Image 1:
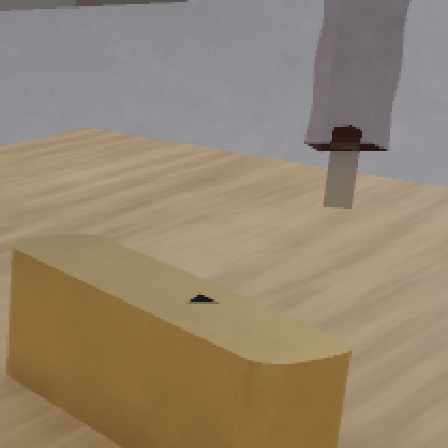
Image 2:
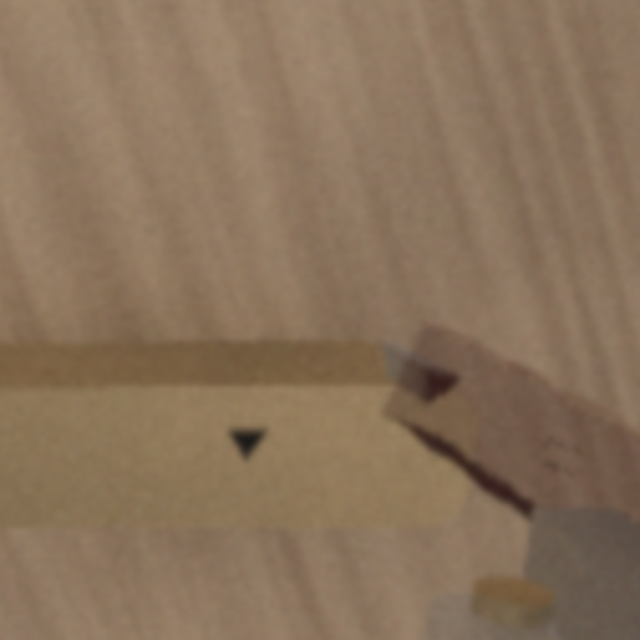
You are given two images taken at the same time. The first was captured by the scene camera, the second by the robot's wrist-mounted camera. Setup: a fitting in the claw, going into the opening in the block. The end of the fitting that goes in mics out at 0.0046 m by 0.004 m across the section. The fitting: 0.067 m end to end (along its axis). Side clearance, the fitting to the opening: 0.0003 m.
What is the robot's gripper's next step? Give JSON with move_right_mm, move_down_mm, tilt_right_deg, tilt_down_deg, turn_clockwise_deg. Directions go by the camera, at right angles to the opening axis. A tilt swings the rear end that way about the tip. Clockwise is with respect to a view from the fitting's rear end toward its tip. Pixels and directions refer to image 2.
{"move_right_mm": -11.4, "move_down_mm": 16.5, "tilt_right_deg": 0, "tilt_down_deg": 0, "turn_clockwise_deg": -20}
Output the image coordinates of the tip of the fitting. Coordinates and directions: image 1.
(337, 206)
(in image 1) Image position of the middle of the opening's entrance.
(202, 299)
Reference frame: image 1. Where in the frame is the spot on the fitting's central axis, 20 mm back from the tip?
(355, 78)
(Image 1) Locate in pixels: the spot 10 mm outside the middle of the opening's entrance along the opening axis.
(208, 241)
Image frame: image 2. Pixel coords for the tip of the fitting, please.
(395, 356)
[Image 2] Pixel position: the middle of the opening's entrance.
(247, 441)
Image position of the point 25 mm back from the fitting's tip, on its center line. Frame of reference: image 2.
(492, 417)
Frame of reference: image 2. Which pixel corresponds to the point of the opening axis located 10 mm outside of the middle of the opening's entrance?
(270, 465)
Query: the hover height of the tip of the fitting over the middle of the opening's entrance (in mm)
16.9
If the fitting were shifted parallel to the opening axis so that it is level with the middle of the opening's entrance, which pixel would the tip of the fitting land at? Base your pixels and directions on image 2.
(343, 324)
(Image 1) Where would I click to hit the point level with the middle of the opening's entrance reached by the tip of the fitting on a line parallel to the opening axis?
(323, 306)
